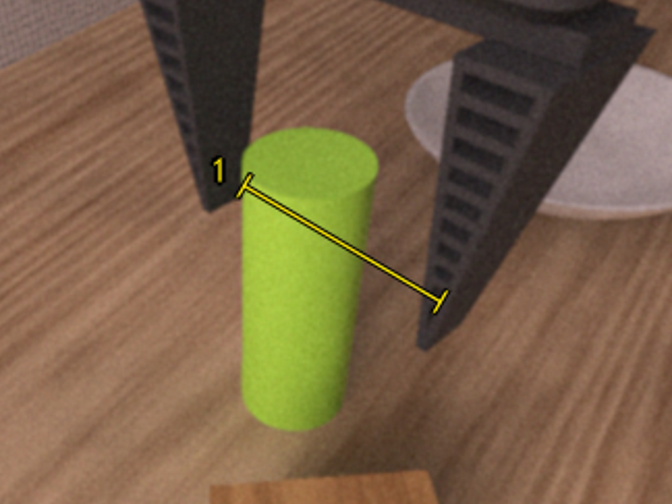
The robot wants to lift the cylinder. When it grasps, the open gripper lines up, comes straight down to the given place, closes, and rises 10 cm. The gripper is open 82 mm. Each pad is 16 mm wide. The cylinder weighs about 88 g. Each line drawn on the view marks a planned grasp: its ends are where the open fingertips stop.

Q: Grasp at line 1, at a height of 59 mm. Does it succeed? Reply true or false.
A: true
